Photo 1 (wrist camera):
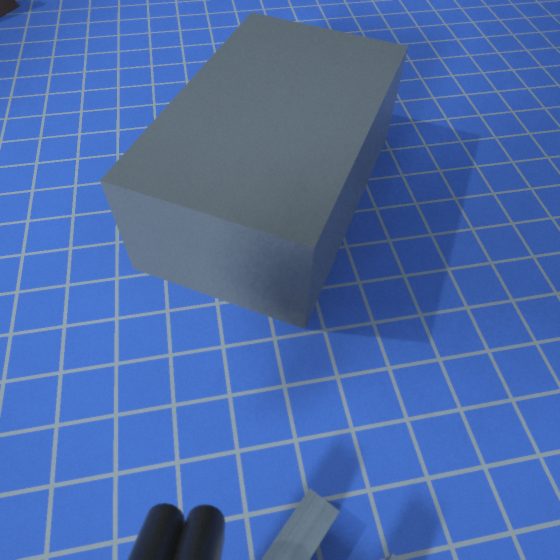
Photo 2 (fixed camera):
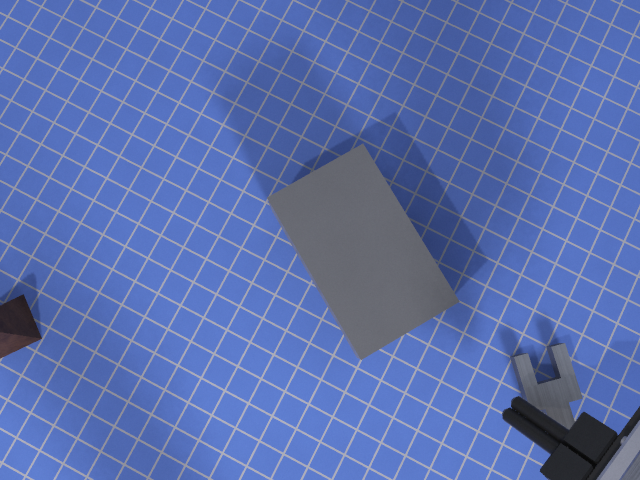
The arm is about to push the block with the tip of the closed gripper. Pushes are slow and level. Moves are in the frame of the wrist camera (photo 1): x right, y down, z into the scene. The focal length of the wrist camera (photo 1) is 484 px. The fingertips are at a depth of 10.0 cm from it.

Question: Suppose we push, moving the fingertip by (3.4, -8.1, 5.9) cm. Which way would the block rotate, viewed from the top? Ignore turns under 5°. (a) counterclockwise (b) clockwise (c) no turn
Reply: a

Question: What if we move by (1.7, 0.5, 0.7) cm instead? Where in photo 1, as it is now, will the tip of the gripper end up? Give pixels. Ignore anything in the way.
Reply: (270, 527)
